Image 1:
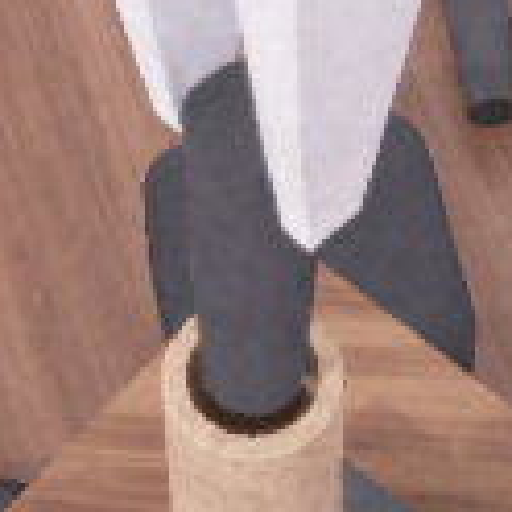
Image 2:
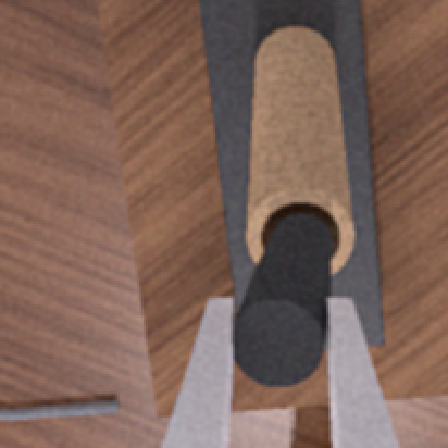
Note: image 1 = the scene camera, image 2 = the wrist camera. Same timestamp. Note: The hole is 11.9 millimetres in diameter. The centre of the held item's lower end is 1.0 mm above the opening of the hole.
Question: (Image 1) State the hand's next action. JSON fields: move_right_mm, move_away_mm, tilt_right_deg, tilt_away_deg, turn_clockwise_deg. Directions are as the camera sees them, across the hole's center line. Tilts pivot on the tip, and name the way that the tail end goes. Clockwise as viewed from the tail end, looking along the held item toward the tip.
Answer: {"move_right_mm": -0.1, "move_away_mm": 0.3, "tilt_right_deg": -1, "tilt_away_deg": -9, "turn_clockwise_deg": 0}
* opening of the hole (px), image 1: [252, 375]
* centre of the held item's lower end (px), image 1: [253, 372]
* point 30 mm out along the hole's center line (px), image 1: [249, 204]
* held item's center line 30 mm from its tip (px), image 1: [253, 153]
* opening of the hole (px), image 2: [300, 238]
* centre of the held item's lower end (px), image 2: [302, 241]
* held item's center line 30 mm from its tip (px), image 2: [280, 327]
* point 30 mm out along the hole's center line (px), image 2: [303, 347]
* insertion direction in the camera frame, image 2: [0.00, -0.34, 0.94]
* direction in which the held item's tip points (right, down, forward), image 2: [0.11, -0.23, 0.97]
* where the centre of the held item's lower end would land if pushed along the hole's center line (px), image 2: [302, 238]
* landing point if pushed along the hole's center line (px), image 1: [253, 377]

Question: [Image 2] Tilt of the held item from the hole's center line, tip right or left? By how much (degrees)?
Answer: right, 6°

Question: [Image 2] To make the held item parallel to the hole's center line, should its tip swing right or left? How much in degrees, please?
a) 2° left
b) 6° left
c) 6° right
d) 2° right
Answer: b
